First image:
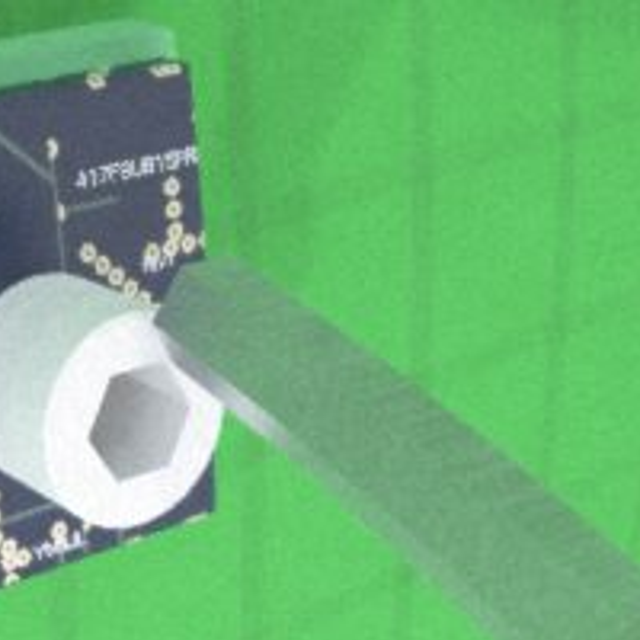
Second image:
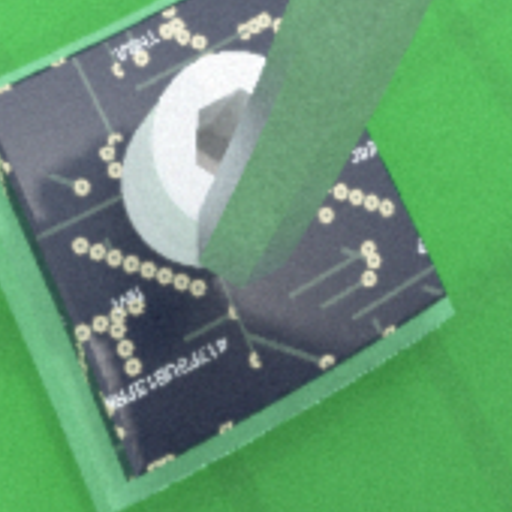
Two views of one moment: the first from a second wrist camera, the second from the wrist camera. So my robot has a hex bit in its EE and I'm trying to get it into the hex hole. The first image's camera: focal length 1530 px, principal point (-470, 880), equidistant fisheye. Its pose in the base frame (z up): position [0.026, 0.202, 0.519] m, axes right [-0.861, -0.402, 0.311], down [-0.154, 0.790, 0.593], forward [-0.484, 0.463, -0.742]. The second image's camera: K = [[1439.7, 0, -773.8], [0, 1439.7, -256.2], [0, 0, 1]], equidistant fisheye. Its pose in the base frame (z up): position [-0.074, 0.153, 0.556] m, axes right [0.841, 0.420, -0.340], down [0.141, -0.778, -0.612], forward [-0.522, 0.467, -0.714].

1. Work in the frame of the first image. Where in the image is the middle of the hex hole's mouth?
(140, 422)

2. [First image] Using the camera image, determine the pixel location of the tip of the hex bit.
(198, 306)

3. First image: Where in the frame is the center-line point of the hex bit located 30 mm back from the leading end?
(521, 565)

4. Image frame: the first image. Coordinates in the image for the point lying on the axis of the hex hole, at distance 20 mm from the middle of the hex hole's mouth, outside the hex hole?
(346, 531)

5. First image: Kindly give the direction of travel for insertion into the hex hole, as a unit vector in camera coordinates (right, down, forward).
[-0.29, -0.53, 0.80]

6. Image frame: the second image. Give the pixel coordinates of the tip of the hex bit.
(239, 241)

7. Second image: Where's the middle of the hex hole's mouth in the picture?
(240, 139)

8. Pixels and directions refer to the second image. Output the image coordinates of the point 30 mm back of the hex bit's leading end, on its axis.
(347, 24)

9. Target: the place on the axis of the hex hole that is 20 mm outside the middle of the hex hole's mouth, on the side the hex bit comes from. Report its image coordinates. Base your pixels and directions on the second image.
(322, 46)

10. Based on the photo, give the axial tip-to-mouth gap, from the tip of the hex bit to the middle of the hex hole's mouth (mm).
1.3 mm

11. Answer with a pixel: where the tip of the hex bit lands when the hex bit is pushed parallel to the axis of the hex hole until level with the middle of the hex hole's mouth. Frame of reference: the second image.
(234, 245)

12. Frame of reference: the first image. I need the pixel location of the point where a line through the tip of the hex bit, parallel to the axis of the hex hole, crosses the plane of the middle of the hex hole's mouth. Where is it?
(186, 302)

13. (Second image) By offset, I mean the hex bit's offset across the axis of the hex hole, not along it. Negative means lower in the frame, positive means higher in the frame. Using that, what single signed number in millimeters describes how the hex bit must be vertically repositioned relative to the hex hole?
+8.3 mm

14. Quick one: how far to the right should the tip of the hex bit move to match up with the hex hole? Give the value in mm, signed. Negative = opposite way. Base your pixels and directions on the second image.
2.7

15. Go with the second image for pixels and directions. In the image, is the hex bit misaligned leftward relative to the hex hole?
Yes

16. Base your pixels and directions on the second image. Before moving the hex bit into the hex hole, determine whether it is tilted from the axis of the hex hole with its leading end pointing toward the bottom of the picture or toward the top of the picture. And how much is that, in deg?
down, 12°

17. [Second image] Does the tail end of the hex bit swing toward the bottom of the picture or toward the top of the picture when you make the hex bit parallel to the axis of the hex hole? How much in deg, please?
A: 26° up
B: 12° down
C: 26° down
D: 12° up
B

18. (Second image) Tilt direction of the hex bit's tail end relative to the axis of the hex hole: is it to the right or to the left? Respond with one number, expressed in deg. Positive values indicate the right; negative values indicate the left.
-1
